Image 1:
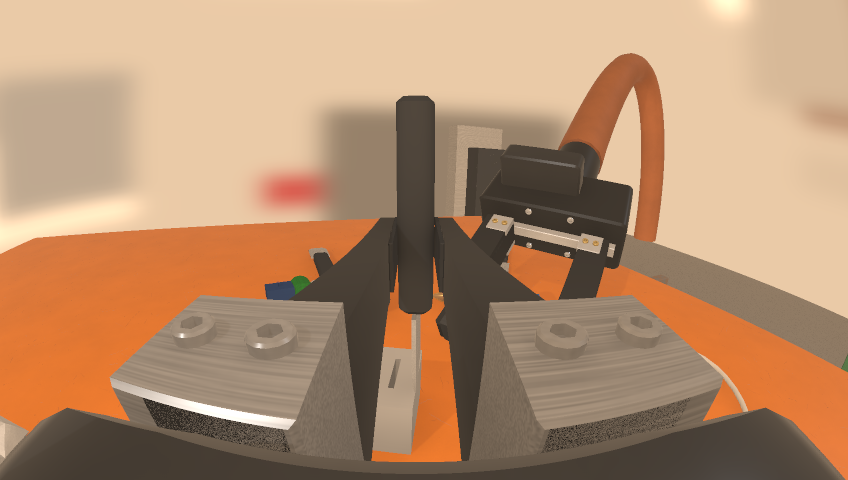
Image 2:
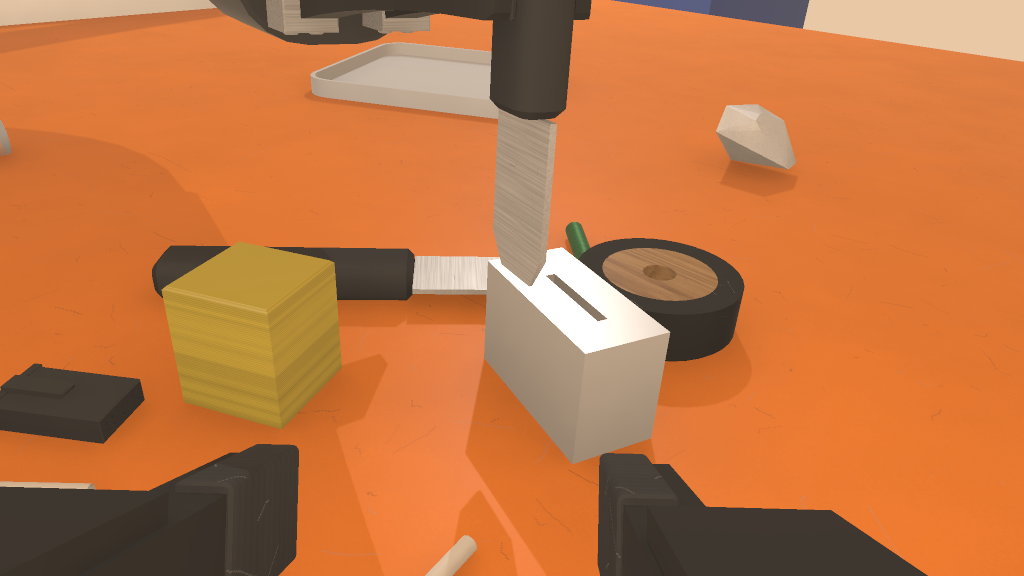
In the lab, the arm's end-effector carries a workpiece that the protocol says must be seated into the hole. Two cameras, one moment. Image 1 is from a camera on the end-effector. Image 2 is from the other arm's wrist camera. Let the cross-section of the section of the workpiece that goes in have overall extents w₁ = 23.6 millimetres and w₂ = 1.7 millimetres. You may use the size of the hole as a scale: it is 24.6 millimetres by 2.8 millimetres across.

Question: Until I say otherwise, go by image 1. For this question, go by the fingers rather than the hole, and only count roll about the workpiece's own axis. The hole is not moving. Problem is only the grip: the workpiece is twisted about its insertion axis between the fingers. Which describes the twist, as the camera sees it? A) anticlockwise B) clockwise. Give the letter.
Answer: B
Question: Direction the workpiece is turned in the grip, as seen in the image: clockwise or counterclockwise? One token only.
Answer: clockwise
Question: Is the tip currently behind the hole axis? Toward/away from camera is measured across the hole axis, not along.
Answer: no
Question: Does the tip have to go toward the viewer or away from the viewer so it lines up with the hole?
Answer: away
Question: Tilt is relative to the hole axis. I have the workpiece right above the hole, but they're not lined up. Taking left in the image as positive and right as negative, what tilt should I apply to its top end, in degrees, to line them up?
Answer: -2°
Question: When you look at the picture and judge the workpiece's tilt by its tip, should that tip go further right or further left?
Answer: The tip should go further left.
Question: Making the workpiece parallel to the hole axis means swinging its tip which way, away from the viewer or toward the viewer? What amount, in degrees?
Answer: toward, 2°
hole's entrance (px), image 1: [394, 372]
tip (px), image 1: [416, 381]
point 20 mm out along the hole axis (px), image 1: [394, 338]
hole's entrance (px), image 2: [575, 296]
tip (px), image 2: [516, 274]
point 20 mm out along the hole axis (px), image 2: [582, 221]
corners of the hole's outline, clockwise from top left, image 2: [545, 275], [554, 273], [607, 318], [597, 321]
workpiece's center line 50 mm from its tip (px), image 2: [529, 66]
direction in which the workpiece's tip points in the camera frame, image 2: [-0.06, 0.90, 0.43]
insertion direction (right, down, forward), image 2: [-0.05, 0.88, 0.48]
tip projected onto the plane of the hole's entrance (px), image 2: [515, 286]
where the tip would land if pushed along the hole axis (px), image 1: [416, 387]
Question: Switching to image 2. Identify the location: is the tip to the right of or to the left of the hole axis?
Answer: left
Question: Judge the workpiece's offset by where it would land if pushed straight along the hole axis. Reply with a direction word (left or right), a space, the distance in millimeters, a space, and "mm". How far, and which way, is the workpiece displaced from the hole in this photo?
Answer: left 14.9 mm
